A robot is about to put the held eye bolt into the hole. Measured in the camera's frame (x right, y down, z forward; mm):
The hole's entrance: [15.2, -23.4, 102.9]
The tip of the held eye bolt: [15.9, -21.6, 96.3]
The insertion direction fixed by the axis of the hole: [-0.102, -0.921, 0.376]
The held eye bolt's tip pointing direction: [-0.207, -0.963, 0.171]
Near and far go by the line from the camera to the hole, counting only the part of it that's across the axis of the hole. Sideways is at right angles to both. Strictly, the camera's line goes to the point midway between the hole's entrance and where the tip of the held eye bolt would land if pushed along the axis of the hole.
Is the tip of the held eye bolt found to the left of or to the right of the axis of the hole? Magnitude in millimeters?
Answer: 1.6 mm right

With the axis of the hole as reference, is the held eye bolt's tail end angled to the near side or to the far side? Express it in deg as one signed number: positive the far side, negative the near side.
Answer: 13

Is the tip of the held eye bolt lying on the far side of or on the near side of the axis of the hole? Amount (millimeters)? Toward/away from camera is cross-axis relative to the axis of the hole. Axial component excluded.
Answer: 5.1 mm to the near side

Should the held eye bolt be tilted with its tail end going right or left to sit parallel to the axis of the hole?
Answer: left
